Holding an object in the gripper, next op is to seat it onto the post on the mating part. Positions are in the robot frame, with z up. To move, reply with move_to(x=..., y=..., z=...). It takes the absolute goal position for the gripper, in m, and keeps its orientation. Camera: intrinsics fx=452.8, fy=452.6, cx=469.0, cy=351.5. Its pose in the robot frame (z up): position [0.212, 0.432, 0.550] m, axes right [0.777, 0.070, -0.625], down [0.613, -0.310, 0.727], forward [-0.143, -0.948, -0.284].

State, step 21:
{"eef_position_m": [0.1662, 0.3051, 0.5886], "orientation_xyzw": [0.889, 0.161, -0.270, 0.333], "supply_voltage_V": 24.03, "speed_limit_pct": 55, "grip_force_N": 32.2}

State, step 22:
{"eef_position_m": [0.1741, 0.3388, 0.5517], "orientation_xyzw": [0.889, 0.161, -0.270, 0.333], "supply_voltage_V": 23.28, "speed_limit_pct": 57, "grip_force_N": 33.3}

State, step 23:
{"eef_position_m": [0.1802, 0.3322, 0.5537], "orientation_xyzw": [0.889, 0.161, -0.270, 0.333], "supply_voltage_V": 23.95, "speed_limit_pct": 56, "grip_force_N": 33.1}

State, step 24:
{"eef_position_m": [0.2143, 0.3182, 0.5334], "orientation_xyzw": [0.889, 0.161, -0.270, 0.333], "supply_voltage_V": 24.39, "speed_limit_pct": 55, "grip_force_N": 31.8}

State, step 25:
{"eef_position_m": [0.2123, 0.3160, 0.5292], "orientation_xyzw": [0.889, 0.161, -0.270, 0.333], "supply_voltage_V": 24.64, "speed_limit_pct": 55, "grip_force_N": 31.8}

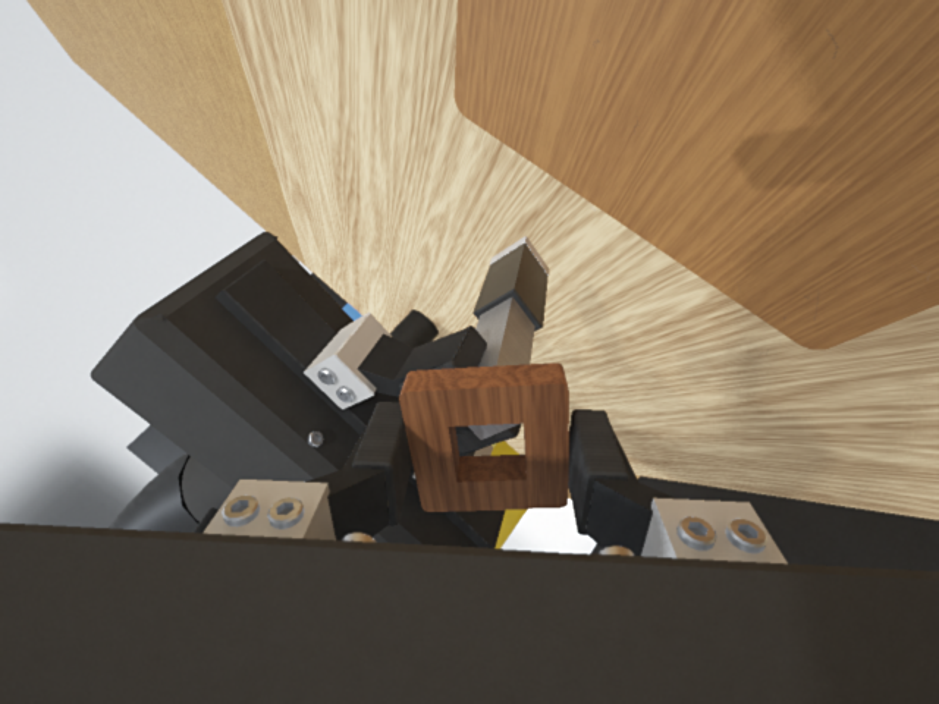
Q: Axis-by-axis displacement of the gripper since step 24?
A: [-0.0020, -0.0022, -0.0042]
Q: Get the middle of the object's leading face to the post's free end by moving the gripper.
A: move_to(x=0.2091, y=0.3137, z=0.5262)
